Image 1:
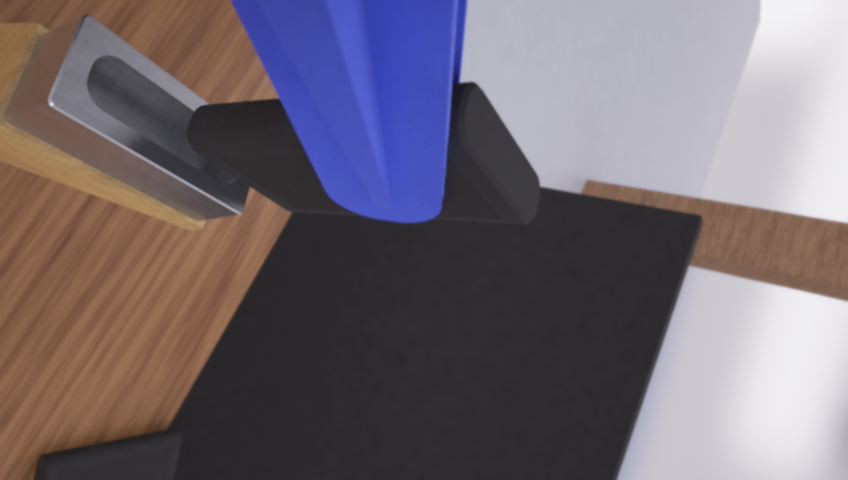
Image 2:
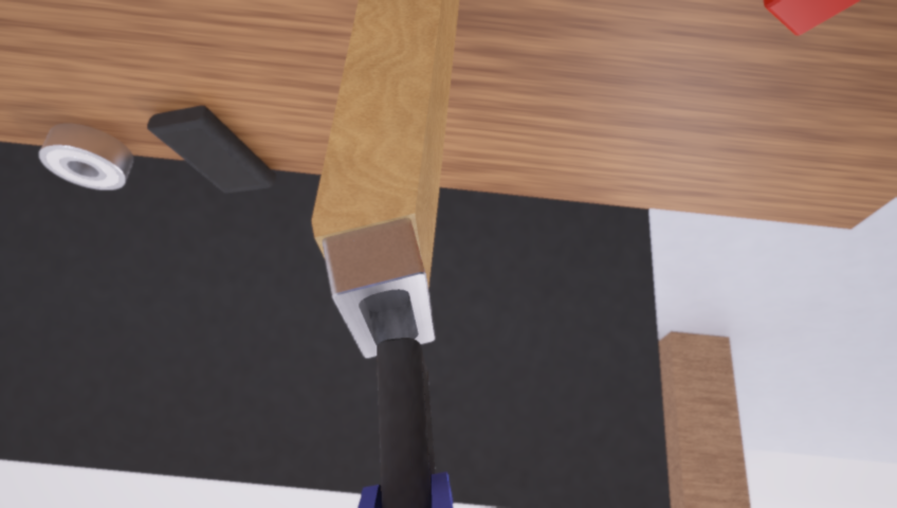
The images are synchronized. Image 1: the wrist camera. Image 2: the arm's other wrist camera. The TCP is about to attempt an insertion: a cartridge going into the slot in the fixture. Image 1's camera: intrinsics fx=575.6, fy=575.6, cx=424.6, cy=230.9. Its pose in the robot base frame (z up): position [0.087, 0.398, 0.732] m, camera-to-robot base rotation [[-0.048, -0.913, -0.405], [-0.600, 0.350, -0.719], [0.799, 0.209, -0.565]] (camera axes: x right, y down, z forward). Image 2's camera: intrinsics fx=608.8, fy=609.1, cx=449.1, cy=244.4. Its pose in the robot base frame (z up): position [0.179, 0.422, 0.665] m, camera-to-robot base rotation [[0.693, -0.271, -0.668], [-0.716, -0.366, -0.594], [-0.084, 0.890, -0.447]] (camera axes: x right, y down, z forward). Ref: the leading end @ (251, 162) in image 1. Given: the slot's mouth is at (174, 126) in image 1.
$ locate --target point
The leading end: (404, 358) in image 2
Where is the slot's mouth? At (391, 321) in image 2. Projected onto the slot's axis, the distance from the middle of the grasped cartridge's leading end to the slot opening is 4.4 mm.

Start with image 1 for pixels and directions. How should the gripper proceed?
Tilt the cartridge's back end 7.7° up in the image and 6.0° away from the camera, pivoting on its leading end. Move the cartridge 12 mm up in the image and 14 mm toward the camera. Then slide it straight in.
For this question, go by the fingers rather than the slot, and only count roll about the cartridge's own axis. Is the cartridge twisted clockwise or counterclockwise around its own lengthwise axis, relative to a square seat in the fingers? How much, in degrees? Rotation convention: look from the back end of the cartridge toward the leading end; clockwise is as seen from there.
clockwise, 0.3°
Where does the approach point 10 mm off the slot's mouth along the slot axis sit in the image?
(207, 116)
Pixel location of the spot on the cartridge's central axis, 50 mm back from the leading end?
(435, 161)
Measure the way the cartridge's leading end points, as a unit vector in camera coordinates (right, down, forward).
[-0.86, -0.06, 0.51]
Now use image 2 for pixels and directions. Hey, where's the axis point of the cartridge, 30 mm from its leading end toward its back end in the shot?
(410, 473)
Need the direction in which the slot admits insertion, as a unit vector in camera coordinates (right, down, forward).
[-0.26, -0.86, 0.44]
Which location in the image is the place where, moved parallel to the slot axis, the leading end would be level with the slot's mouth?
(400, 343)
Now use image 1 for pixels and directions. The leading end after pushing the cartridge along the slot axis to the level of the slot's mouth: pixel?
(238, 165)
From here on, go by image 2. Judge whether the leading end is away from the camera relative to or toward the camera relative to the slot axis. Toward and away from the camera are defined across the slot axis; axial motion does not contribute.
away
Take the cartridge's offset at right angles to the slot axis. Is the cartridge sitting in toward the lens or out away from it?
out
